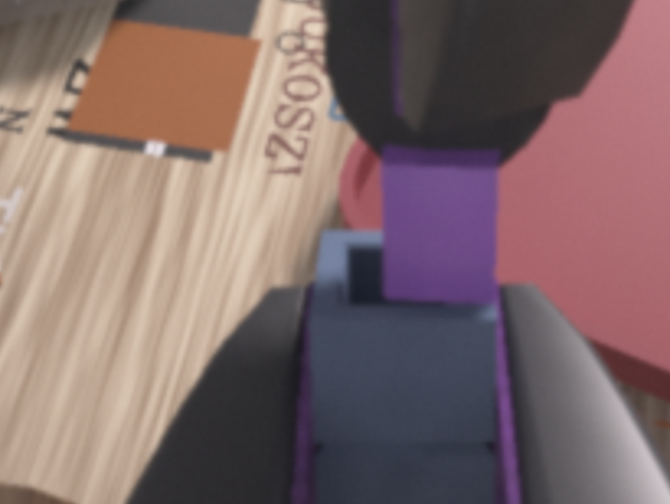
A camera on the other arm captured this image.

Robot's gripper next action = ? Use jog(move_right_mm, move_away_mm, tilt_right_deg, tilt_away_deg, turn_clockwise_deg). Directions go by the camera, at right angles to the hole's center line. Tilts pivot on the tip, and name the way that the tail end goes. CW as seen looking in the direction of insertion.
jog(-4.0, 1.1, 0, 10, -5)
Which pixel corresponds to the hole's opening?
(403, 271)
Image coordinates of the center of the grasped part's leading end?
(442, 267)
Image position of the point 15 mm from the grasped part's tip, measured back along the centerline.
(443, 141)
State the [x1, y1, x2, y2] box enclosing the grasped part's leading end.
[387, 234, 494, 304]
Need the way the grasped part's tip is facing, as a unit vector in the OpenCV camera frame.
[0.02, 0.89, 0.46]
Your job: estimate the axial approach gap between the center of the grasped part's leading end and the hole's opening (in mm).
1 mm
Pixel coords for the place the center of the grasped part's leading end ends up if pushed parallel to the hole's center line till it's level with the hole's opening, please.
(442, 277)
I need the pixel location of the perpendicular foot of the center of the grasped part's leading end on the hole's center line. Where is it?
(403, 262)
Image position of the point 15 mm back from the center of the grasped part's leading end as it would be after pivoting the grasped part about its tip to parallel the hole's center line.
(443, 129)
